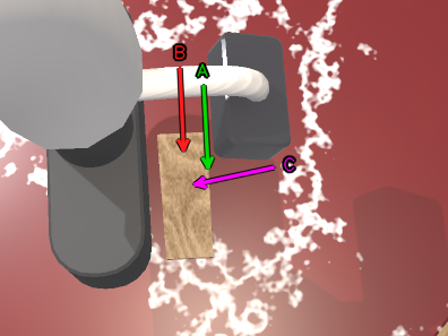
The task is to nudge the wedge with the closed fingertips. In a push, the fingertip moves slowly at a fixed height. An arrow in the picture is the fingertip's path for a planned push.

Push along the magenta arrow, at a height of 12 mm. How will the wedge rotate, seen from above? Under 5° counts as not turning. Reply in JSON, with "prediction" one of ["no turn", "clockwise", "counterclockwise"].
{"prediction": "no turn"}
